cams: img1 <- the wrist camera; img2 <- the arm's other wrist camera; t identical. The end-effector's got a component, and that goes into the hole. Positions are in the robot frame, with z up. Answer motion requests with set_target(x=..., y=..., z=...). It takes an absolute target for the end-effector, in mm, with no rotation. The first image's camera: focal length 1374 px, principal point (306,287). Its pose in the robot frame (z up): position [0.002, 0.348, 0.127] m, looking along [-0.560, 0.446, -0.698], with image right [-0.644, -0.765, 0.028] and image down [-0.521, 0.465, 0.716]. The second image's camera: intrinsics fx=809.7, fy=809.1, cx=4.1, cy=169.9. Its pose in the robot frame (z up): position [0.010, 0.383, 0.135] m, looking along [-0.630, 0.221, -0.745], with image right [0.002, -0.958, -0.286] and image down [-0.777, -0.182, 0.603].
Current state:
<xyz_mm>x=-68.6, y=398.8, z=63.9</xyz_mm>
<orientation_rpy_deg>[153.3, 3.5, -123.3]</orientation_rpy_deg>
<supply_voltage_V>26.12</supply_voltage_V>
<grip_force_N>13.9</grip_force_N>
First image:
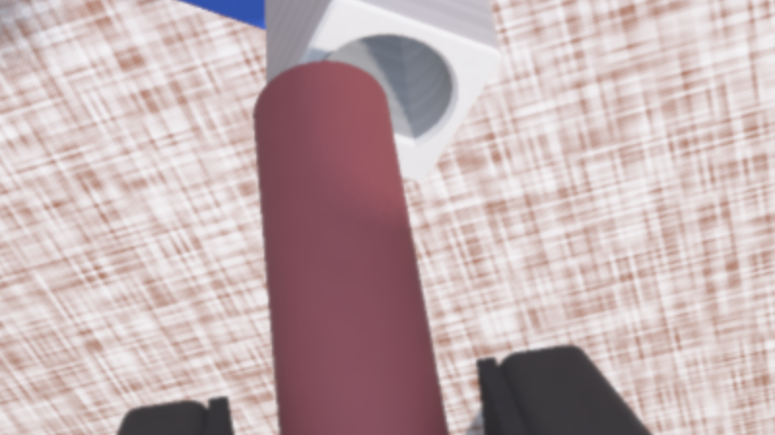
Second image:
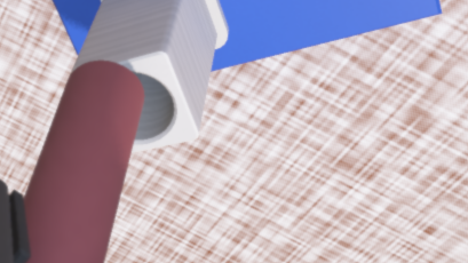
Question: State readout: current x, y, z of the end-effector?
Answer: x=-68.6, y=398.8, z=63.9
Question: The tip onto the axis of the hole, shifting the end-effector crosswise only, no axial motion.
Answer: set_target(x=-72.7, y=394.1, z=63.9)
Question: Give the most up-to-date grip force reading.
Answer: 13.9 N
